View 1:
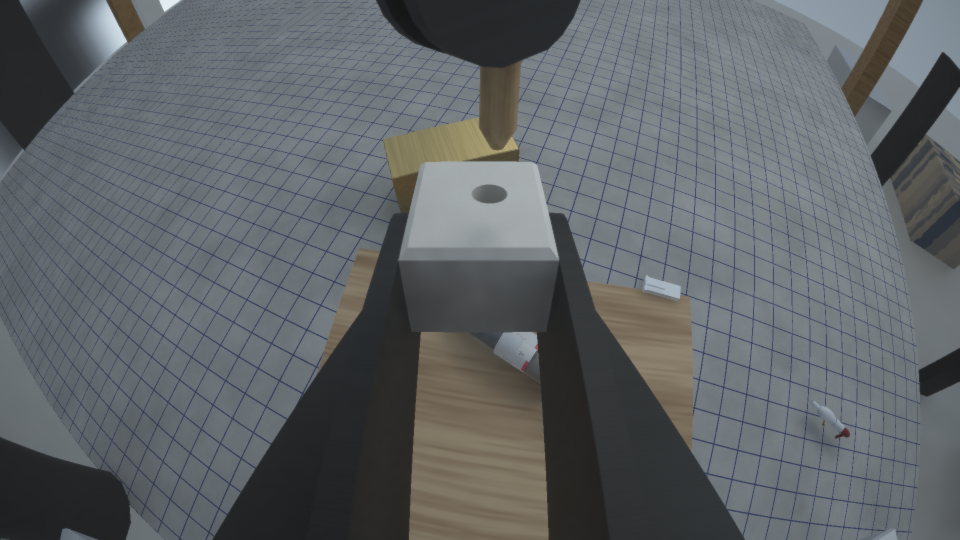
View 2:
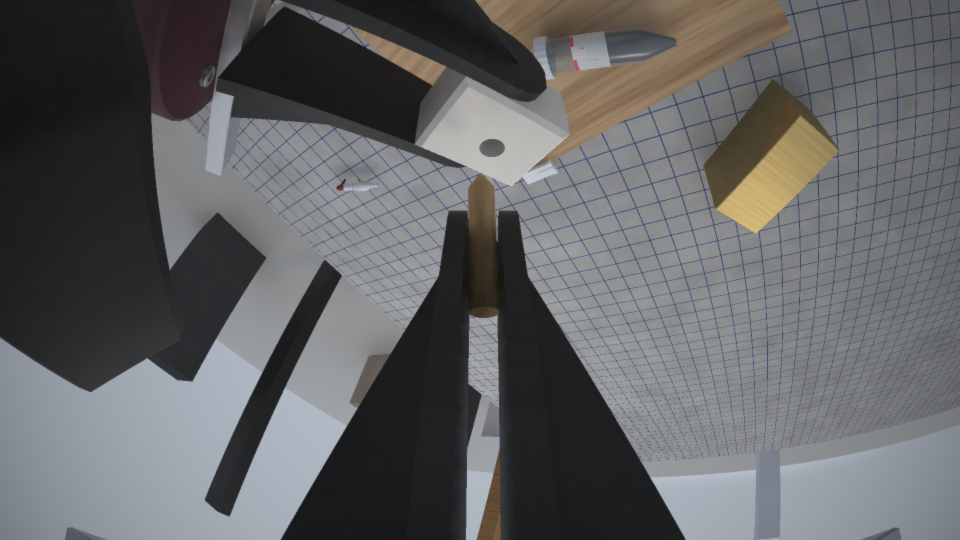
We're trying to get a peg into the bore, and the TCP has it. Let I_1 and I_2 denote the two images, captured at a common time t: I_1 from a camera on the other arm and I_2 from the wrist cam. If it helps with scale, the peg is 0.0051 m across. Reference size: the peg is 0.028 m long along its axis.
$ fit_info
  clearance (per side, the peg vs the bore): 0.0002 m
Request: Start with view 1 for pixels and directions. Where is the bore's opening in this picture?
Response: [489, 193]
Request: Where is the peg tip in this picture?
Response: [496, 147]
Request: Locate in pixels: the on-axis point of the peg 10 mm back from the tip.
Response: [500, 77]
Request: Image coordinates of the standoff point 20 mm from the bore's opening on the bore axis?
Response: [491, 66]
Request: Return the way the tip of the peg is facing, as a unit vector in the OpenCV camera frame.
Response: [-0.02, 0.75, 0.66]
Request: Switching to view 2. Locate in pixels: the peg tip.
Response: [480, 177]
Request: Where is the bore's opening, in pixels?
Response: [492, 148]
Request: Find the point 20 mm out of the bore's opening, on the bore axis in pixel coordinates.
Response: [494, 223]
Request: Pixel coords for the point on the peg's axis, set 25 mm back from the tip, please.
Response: [483, 293]
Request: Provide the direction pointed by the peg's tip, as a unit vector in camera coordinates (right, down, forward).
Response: [-0.02, -0.89, 0.45]
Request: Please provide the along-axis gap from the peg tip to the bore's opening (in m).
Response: 0.0091 m
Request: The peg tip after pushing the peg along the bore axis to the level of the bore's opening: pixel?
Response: [480, 146]
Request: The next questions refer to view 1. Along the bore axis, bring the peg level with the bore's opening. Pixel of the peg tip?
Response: [495, 202]
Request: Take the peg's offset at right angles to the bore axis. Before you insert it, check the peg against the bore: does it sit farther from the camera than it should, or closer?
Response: Closer
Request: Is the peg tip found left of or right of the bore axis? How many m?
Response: Right, 0.0009 m
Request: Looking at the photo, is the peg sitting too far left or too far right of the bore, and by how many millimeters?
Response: Too far right, 0.9 mm
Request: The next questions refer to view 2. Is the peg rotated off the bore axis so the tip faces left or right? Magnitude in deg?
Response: Left, 1°
